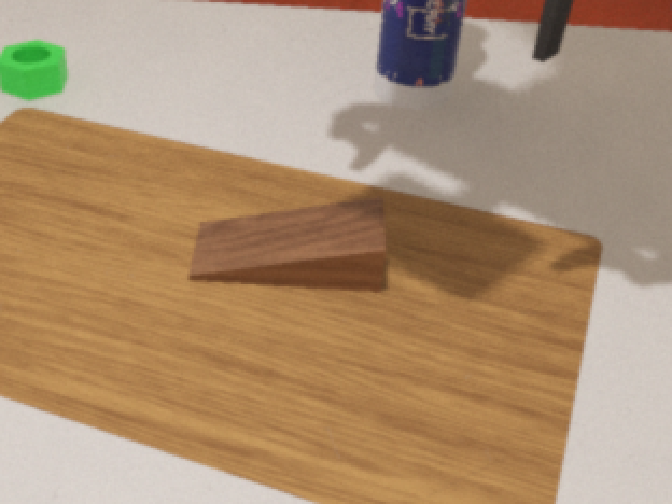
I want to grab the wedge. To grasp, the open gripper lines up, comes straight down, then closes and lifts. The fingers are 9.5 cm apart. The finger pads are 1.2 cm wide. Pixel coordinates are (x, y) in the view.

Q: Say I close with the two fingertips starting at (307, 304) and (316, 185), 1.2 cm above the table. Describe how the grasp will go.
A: It's held firmly, and lifts cleanly.
